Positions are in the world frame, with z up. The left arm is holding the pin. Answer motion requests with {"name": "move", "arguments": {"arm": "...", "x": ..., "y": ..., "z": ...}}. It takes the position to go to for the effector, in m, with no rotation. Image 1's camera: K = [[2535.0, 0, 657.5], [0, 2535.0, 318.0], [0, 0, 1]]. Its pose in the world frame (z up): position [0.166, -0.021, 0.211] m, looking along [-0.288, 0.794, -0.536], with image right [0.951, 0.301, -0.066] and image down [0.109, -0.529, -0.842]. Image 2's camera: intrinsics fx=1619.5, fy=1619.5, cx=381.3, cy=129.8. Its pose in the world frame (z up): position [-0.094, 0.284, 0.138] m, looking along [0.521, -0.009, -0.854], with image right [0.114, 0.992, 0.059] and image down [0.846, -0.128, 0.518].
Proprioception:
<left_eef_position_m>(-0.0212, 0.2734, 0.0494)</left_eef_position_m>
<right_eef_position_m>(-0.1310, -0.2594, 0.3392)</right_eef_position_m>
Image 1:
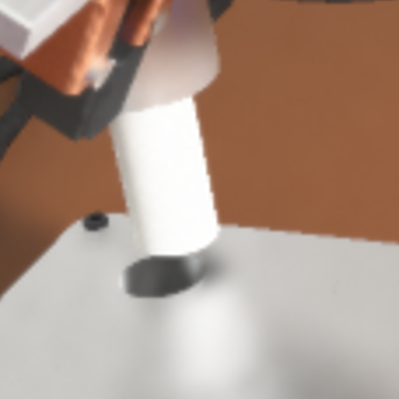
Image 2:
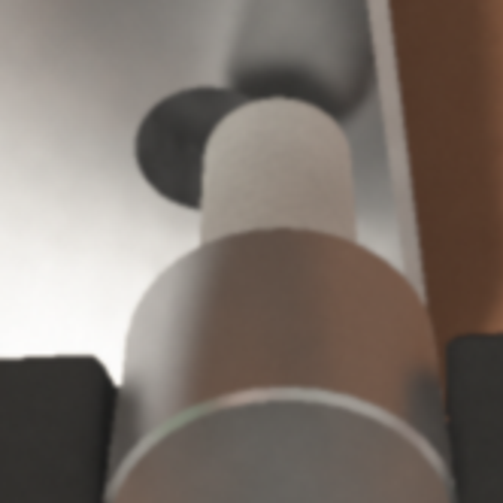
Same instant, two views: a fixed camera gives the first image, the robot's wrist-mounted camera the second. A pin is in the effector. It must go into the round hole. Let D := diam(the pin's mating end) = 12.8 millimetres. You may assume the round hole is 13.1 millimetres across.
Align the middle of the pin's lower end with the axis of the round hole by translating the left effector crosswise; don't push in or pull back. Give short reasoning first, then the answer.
Now at (-0.0212, 0.2734, 0.0494)
Move by (0.0000, -0.0063, 0.0000)
x: -0.0212 + 0.0000 = -0.0212
y: 0.2734 - 0.0063 = 0.2671
z: 0.0494 + 0.0000 = 0.0494
Final answer: {"name": "move", "arguments": {"arm": "left", "x": -0.0212, "y": 0.2671, "z": 0.0494}}
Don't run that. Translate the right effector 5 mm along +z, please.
{"name": "move", "arguments": {"arm": "right", "x": -0.1310, "y": -0.2594, "z": 0.3442}}
